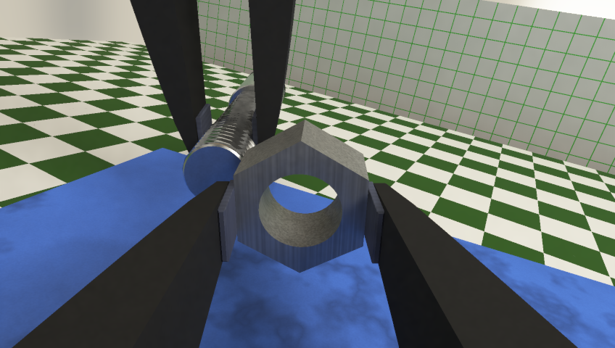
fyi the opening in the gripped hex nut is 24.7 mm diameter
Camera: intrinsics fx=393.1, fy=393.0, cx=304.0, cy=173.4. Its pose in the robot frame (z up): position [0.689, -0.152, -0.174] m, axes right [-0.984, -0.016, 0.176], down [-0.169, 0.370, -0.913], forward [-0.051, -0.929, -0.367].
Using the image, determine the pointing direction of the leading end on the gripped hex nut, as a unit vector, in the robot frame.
[-0.03, -1.00, 0.06]

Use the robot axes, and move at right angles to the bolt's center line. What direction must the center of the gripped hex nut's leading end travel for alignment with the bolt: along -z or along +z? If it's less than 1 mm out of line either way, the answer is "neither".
-z

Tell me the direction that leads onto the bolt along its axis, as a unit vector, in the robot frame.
[0.00, -1.00, 0.03]

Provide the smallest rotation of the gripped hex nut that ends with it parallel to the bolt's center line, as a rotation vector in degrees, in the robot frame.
[2, 0, 2]

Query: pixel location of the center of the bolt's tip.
(215, 175)

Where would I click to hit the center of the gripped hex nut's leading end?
(304, 182)

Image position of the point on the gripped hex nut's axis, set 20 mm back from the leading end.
(300, 211)

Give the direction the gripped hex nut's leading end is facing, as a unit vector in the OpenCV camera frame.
[0.05, -0.42, 0.91]

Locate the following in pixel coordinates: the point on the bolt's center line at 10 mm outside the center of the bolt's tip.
(208, 188)

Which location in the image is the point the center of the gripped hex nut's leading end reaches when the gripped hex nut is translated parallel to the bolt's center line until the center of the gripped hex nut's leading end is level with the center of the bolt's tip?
(304, 179)

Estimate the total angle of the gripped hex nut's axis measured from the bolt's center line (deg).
2.3 degrees
